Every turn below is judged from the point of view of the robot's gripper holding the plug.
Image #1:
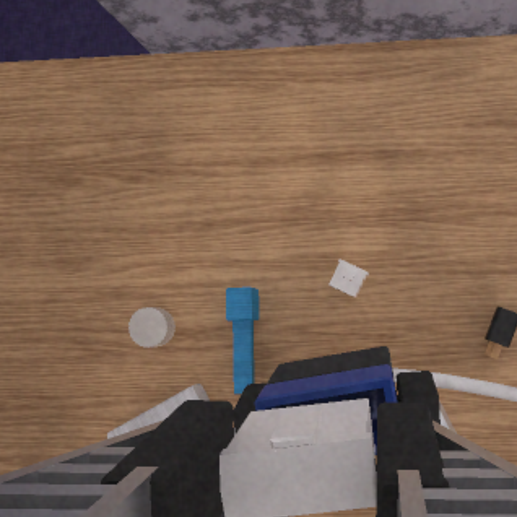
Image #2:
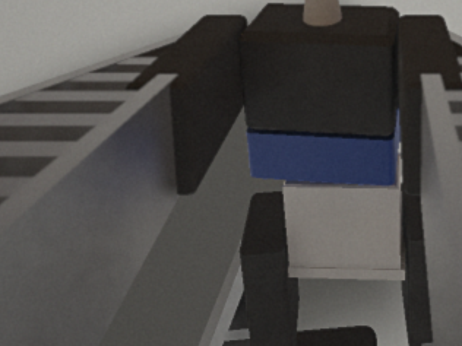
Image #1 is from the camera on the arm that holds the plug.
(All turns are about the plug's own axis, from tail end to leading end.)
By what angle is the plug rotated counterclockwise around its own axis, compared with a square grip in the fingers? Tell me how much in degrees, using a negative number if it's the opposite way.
8

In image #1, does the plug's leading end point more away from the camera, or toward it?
away

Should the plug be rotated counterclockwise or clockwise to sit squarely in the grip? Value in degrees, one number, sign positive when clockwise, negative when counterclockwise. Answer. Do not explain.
8
